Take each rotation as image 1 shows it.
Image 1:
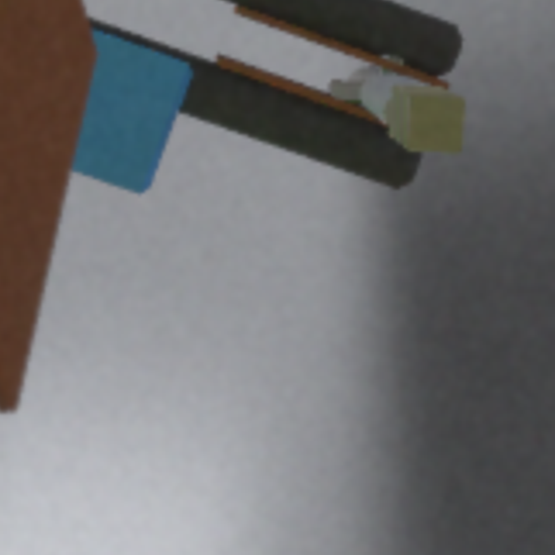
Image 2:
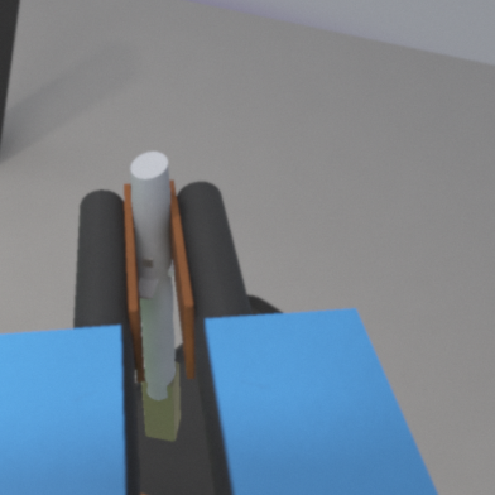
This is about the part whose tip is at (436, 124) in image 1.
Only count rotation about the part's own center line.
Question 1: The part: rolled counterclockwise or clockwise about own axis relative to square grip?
counterclockwise
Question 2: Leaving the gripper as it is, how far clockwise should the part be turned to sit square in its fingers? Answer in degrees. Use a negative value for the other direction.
+16.2
